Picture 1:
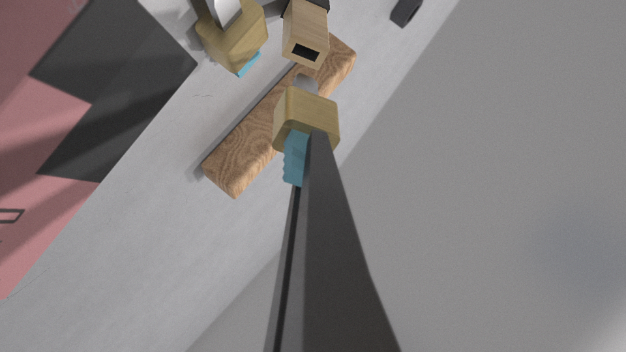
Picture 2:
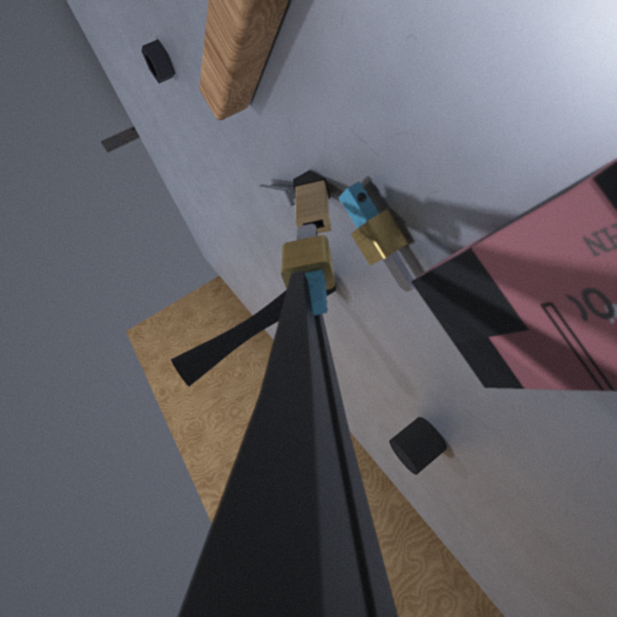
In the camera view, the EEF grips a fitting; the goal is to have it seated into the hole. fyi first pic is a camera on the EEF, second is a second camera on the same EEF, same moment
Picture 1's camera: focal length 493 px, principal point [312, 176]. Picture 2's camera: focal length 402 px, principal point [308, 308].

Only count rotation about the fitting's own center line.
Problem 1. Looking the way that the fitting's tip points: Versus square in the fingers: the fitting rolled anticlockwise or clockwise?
Clockwise
